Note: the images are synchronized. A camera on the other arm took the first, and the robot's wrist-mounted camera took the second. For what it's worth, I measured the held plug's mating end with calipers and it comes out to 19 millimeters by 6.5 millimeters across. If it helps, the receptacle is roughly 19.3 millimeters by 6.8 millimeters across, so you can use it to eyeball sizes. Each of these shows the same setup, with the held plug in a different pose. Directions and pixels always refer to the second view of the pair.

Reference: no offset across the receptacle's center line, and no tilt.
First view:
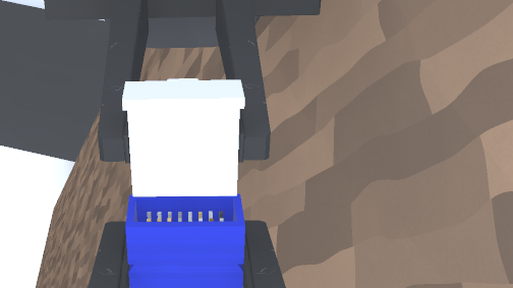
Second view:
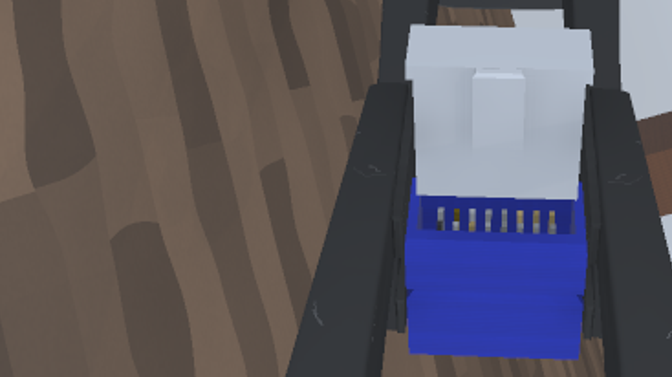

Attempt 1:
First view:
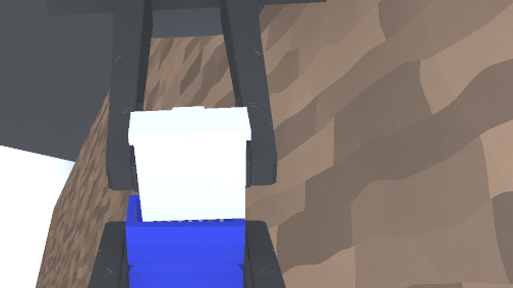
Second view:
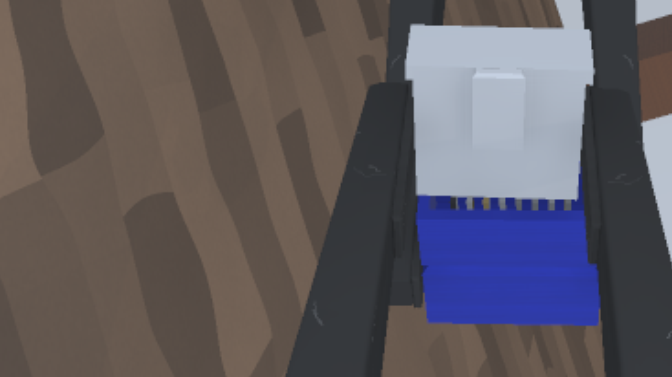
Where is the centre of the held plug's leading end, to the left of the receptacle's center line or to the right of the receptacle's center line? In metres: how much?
0.0016 m left
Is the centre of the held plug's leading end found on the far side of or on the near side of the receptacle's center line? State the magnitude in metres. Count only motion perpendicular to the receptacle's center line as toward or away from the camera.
0.0006 m to the far side
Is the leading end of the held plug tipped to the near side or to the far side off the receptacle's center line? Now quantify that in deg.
5° to the near side
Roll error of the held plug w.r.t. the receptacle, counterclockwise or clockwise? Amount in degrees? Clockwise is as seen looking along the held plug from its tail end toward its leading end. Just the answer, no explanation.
0°
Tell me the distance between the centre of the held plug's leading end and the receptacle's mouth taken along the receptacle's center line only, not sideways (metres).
0.0007
